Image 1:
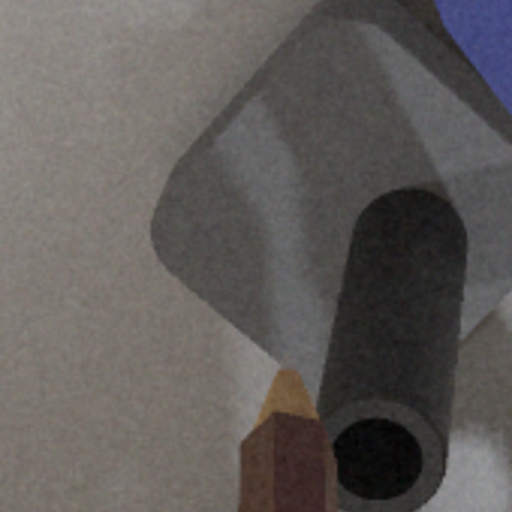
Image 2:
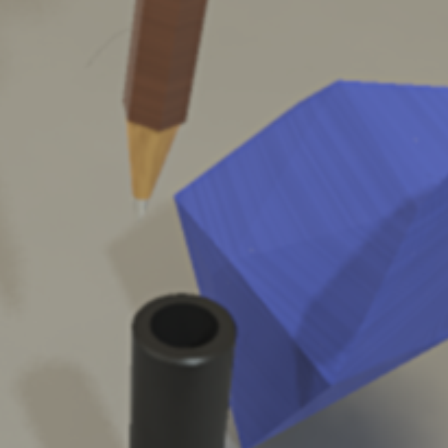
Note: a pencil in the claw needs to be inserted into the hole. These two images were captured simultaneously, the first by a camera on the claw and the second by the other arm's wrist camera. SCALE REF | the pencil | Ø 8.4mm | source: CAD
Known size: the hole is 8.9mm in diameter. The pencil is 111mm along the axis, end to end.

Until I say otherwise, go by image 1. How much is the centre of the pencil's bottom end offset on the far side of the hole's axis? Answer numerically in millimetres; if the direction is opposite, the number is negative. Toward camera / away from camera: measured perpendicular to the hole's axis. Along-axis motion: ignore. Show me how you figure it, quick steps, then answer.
Image 1: leading end at (287,358), hole at (376,459)
Image 2: leading end at (137,219), hole at (184,325)
Let g be the gap along the axis, d the offset away from image 1's camera, and s the offset to the right in image 1
s ≈ -10.0 mm
In image 1 it looks -7.8 mm out along the axis: 0.46 g + 0.89 d + 0.04 s = -7.8
In image 2 it looks 13.7 mm out along the axis: 0.75 g - 0.65 d - 0.15 s = 13.7
Solving: g = 6.3 mm, d = -11.5 mm
Answer: -11.5
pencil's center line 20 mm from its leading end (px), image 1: (288,469)
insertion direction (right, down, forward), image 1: [0.11, -0.54, 0.83]
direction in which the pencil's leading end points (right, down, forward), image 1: [0.00, -0.58, 0.81]
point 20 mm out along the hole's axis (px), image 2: (192,196)
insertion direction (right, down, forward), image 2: [-0.04, 0.73, 0.68]
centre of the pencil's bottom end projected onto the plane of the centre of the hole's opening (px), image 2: (136,256)
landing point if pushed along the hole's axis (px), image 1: (294,330)
